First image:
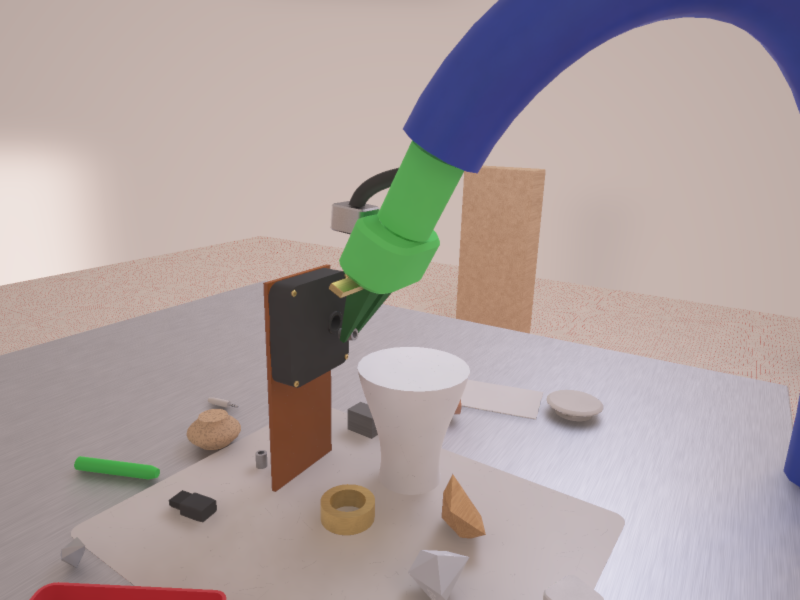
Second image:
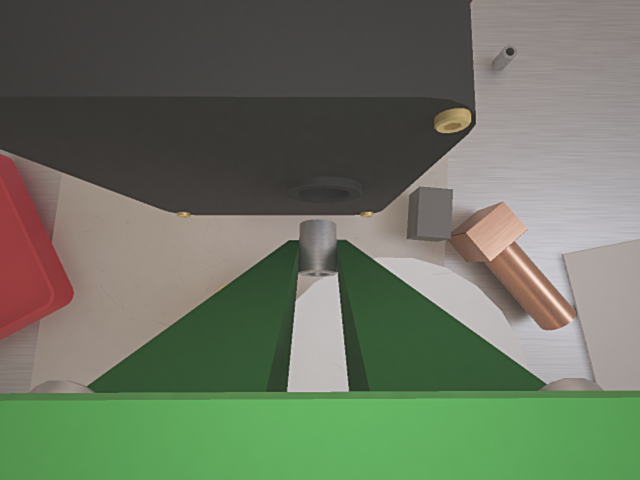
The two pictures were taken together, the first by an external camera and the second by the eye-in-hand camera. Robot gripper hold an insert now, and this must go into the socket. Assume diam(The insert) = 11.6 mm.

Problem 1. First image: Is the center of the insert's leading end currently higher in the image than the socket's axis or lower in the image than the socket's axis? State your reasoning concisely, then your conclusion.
Leading end at (341, 333), socket at (336, 322)
Gap along the axis ≈ 7.4 mm
Pushed straight in, it lands at (335, 332)
Its miss has a component of 9.3 px down in the image
Scale that way ≈ 1.05 px/mm
Offset = 9.3 / 1.05 = 8.9 mm
So: lower
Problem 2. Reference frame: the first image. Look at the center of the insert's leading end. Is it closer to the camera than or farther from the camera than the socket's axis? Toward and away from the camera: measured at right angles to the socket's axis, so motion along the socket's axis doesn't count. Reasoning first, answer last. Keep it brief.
The first image: leading end at (341, 333), socket at (336, 322)
The second image: leading end at (318, 225), socket at (323, 195)
Let g be the gap along the axis, d the offset away from the first image's camera, and s the offset downward in the first image
s ≈ 8.8 mm
In the first image it looks 7.2 mm out along the axis: 0.83 g + 0.56 d - 0.01 s = 7.2
In the second image it looks -1.8 mm across the axis (right is positive): 0.91 d - 0.41 s = -1.8
Solving: g = 7.4 mm, d = 2.0 mm
So: farther
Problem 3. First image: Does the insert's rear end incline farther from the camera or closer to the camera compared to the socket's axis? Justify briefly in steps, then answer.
If it were straight, the insert would be seen about 57° from end-on
It's seen about 52° from end-on
Its rear end leans 57 - 52 = 5° closer to the camera, so its leading end points farther from the camera
So: closer
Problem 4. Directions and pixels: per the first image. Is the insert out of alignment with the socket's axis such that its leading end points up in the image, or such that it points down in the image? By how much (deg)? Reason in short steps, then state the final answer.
Leading end at (341, 333)
10 mm back along its center line: (350, 334)
If it were straight, that would be at (350, 335)
The difference has a component of 1.7 px up in the image
At about 1.07 px/mm, that's 1.7 / 1.07 = 1.6 mm
Its rear end leans asin(1.6 / 10) = 9° that way, so its leading end points down in the image
So: 9 degrees down
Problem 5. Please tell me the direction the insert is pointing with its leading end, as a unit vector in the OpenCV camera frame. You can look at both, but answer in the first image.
[-0.85, 0.00, 0.53]
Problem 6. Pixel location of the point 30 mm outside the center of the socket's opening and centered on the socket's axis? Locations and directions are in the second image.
(323, 301)
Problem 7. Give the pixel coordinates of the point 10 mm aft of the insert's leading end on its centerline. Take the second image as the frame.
(317, 256)
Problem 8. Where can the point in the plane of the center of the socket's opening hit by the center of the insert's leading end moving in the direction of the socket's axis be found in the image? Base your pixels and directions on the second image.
(318, 202)
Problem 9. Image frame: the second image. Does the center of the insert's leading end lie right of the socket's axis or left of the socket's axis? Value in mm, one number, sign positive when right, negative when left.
-1.7
